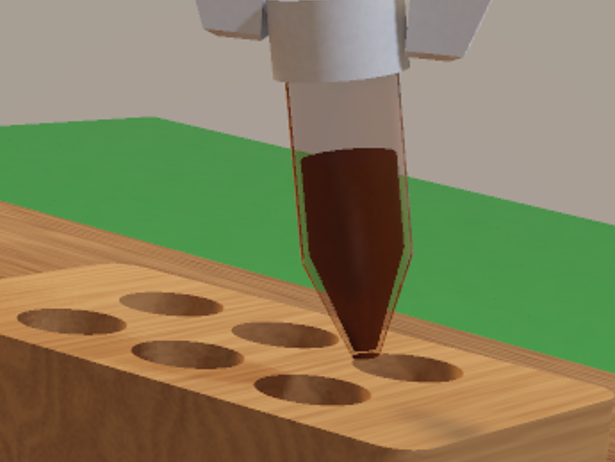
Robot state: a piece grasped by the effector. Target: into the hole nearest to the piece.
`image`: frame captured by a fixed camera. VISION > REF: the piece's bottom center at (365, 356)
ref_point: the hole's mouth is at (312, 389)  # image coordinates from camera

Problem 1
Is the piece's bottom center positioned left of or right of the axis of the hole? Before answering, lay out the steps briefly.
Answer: Bottom at (365, 356), hole at (312, 389)
Gap along the axis ≈ 4.2 mm
Pushed straight in, it lands at (361, 395)
Its miss has a component of 49.4 px right
Scale that way ≈ 9.5 px/mm
Offset = 49.4 / 9.5 = 5.2 mm
Answer: right

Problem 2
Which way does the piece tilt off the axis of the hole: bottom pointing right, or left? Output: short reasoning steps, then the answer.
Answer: Bottom at (365, 356)
30 mm back along its center line: (341, 70)
If it were straight, that would be at (395, 70)
The difference has a component of 53.4 px left
At about 9.82 px/mm, that's 53.4 / 9.82 = 5.4 mm
Its rear end leans asin(5.4 / 30) = 10° that way, so its bottom points right
Answer: right

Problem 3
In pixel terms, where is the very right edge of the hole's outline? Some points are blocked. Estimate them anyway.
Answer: (371, 395)

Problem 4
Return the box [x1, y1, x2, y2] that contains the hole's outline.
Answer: [253, 374, 371, 405]

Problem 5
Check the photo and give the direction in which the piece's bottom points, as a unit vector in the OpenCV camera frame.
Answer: [0.09, 0.96, 0.25]
